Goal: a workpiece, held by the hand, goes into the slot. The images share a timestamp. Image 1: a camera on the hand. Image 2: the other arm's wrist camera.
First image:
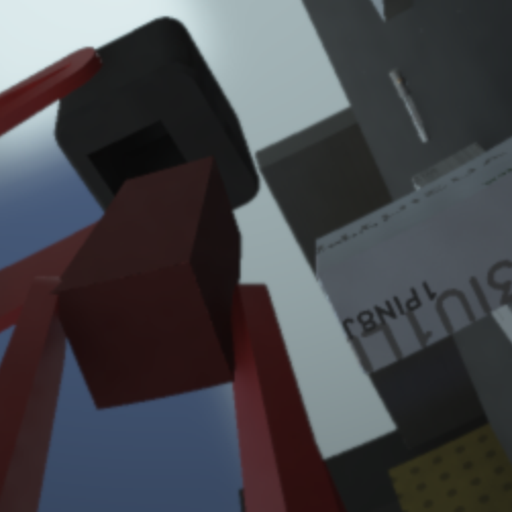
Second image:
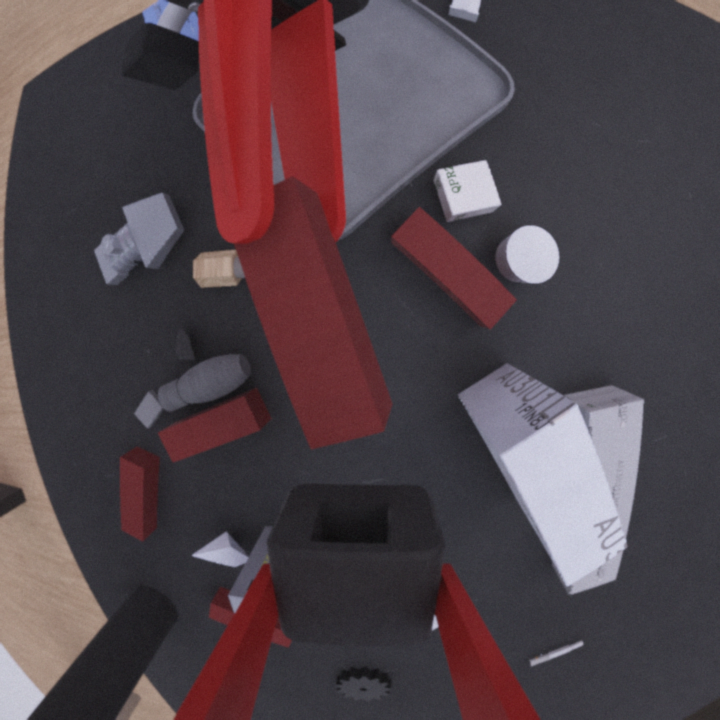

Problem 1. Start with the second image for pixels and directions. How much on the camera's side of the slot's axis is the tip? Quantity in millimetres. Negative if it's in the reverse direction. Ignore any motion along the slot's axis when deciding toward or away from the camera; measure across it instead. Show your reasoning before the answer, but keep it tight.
The second image: tip at [354, 425], slot at [352, 521]
The first image: tip at [183, 209], slot at [143, 168]
Let g be the gap along the axis, d the offset away from the second image's camera, and s the offset to the right in the second image
s ≈ 0.8 mm
In the second image it looks 27.9 mm out along the axis: 0.83 g + 0.55 d = 27.9
In the first image it looks 8.6 mm across the axis (right is positive): 0.88 d + 0.47 s = 8.6
Solving: g = 27.4 mm, d = 9.3 mm
So: -9.3
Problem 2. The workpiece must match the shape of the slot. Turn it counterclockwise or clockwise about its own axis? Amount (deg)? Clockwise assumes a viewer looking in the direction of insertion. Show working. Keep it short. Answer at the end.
Across its tip, its midline runs from [321, 434] to [388, 416]
Matched to the slot, that would run from [320, 436] to [389, 414]
So it's rolled about 9° clockwise
So: Counterclockwise, 9 deg
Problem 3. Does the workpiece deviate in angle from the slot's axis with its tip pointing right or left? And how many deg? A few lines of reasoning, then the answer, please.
Tip at [354, 425]
50 mm back along its center line: [294, 263]
If it were straight, that would be at [353, 252]
The difference has a component of 58.4 px left
At about 3.56 px/mm, that's 58.4 / 3.56 = 16.4 mm
Its back end leans asin(16.4 / 50) = 19° that way, so its tip points right
So: Right, 19 deg
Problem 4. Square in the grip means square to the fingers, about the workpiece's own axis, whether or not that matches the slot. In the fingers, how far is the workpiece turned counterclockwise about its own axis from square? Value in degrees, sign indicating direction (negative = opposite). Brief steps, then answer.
Across its tip, its midline runs from [321, 434] to [388, 416]
Square in the fingers, that would run from [326, 429] to [385, 422]
So it's rolled about 20° counterclockwise
So: 20
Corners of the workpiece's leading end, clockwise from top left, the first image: [125, 180], [213, 155], [242, 237], [154, 261]
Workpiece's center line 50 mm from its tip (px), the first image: [158, 290]
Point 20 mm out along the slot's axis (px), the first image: [146, 208]
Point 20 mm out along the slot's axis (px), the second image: [351, 461]
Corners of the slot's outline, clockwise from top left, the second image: [320, 501], [388, 502], [391, 543], [309, 541]
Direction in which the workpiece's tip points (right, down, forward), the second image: [0.33, 0.93, 0.14]
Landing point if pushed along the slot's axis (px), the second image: [355, 505]
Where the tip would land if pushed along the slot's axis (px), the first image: [175, 154]
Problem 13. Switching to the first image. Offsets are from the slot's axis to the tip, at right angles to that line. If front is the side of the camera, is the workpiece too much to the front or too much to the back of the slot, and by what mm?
Too much to the front, 3.4 mm.
